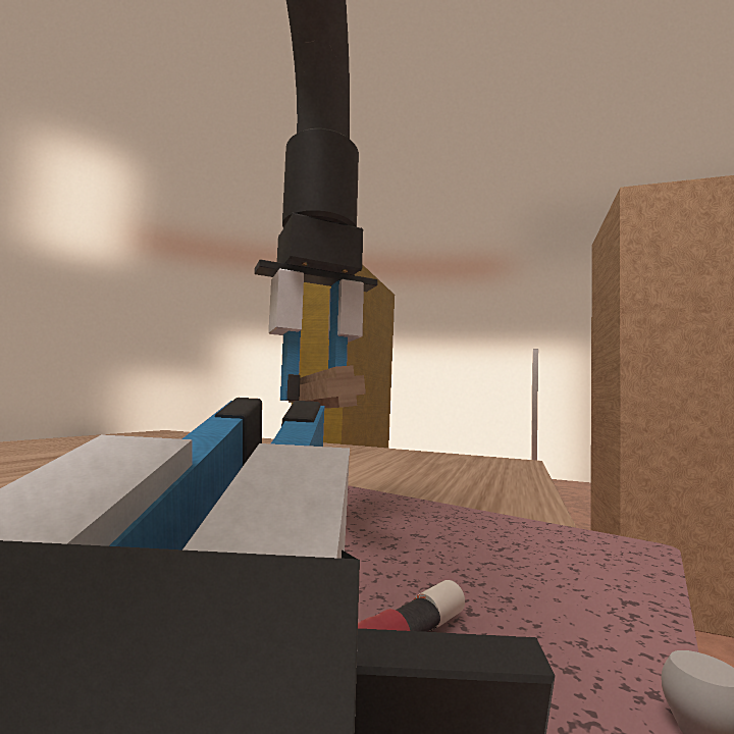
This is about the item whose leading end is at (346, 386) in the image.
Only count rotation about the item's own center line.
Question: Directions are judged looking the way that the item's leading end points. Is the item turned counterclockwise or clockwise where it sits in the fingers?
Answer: clockwise
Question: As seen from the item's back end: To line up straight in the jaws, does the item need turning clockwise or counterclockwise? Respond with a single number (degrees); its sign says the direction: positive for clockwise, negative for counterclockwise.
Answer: -8
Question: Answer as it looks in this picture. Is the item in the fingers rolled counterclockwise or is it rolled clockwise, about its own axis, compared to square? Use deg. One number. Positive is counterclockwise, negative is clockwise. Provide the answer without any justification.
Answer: 8
